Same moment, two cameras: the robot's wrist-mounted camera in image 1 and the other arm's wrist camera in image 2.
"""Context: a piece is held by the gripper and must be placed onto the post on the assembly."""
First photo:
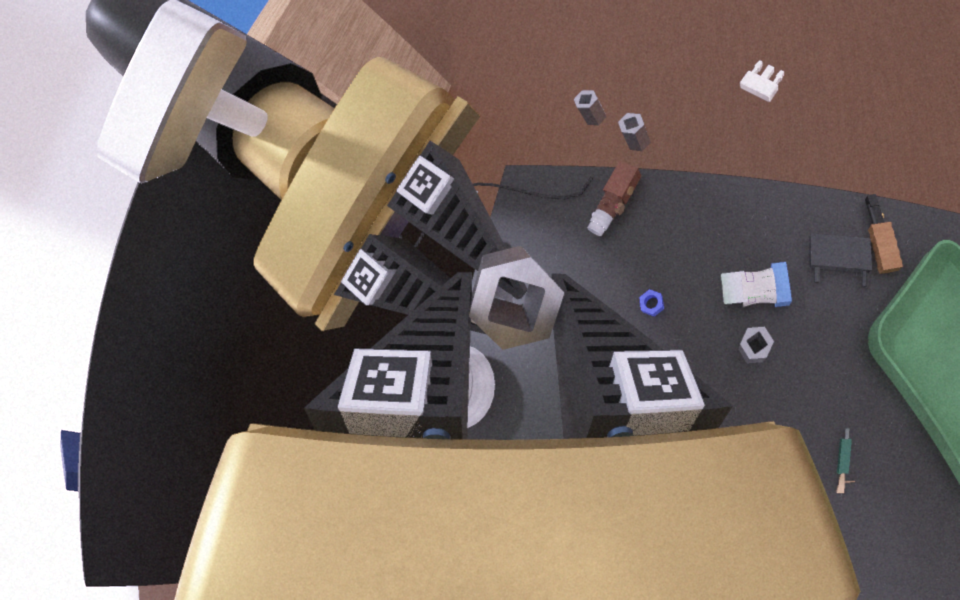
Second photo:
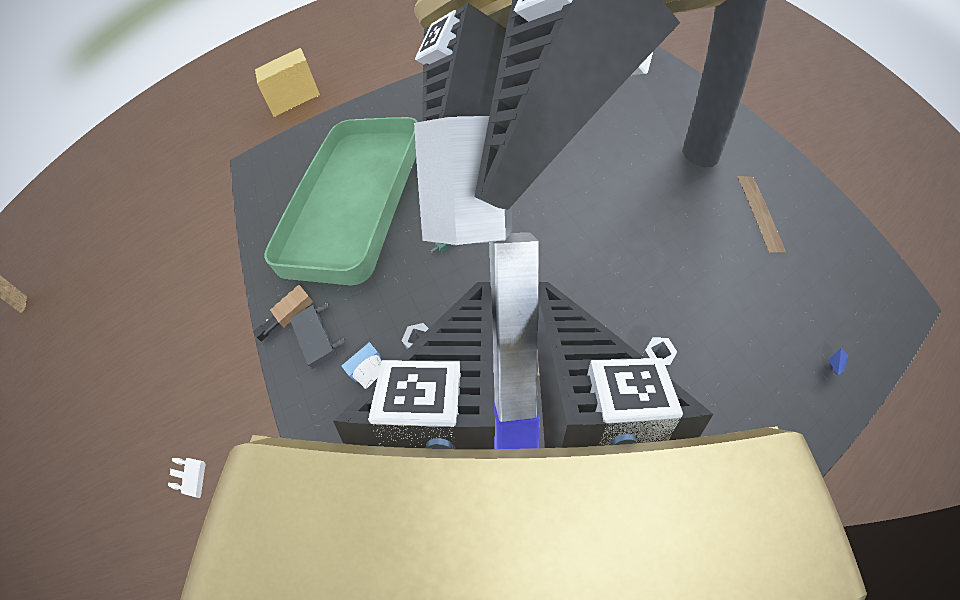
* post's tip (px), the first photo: (490, 312)
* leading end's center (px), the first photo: (509, 282)
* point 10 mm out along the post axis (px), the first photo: (490, 319)
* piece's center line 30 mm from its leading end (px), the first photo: (515, 302)
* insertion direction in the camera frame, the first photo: [0.03, -0.21, 0.98]
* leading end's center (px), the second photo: (468, 236)
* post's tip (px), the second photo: (512, 237)
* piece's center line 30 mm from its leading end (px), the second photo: (462, 131)
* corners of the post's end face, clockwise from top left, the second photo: (488, 234), (529, 232), (539, 241), (494, 243)
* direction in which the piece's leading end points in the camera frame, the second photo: [0.05, 0.95, 0.32]
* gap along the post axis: 1.1 mm
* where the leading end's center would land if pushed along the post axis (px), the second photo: (469, 239)
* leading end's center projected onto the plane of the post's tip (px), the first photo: (509, 282)
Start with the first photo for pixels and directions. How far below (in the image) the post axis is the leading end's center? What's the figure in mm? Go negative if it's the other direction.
-10.8
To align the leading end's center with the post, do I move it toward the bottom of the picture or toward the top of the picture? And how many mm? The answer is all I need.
down, 10.8 mm
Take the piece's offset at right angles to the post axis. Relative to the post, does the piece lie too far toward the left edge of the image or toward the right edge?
It lies too far toward the right edge.
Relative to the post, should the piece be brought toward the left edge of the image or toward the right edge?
It should be brought toward the left edge.
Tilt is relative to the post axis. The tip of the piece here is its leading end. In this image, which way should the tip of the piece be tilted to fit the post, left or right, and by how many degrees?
Right, 2 degrees
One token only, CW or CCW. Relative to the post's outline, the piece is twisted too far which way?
CCW
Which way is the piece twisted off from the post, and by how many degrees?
Counterclockwise, 12°
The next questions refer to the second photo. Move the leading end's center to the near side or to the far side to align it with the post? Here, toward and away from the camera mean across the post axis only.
far side
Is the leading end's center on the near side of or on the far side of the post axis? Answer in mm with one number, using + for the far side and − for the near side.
-0.8
